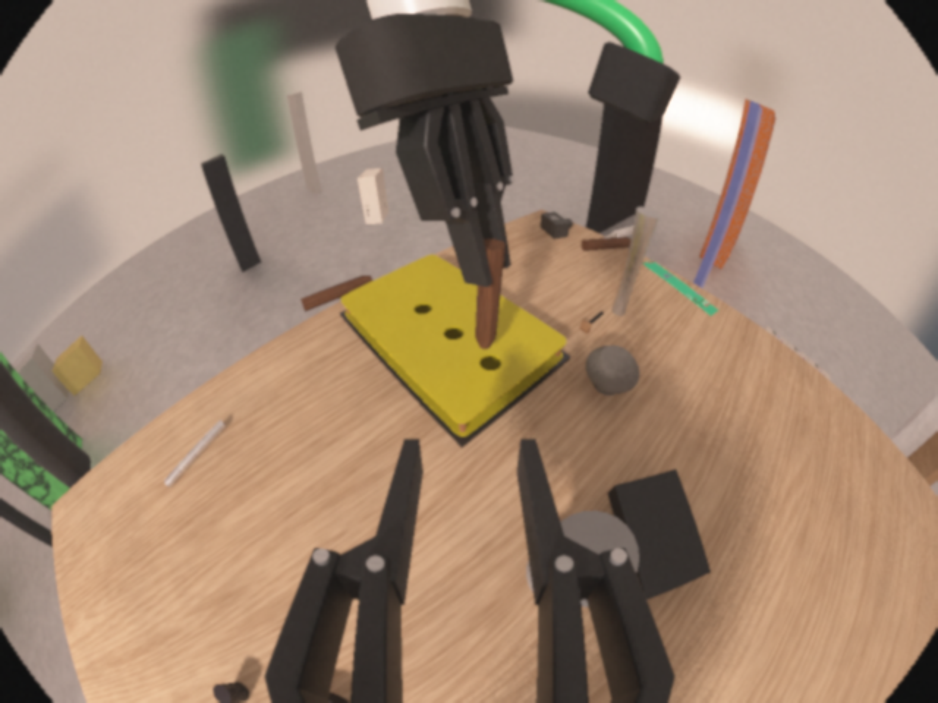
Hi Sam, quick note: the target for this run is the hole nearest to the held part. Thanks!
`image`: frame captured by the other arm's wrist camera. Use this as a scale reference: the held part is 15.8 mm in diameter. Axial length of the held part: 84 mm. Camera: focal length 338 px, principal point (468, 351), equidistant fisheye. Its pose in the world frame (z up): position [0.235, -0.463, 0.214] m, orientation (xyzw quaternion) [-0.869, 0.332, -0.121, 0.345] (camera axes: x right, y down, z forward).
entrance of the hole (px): (490, 362)
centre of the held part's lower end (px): (484, 345)
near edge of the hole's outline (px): (490, 370)
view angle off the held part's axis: 47°
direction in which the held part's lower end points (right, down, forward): [-0.02, 0.72, 0.70]
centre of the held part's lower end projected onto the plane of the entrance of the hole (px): (484, 355)
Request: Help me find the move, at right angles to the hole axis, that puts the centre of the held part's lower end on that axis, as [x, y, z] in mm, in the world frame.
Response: [-1.5, -8.1, 0.0]
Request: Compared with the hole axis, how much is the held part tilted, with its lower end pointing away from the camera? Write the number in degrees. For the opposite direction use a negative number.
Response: -3
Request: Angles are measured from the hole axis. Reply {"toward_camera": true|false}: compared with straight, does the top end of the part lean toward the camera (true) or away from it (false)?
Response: {"toward_camera": false}
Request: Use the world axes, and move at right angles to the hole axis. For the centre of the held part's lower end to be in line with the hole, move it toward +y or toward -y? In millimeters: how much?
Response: 8.1 mm -y
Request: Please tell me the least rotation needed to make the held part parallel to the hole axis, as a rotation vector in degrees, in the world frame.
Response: [1, -4, 0]
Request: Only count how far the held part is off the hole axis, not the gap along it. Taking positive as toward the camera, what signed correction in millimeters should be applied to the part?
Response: +6.8 mm
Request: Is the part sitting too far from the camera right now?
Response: Yes
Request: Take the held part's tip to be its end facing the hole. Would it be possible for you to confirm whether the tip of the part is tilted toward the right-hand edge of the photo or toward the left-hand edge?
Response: It is tilted toward the left-hand edge.
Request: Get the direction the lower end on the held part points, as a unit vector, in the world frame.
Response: [-0.07, -0.01, -1.00]
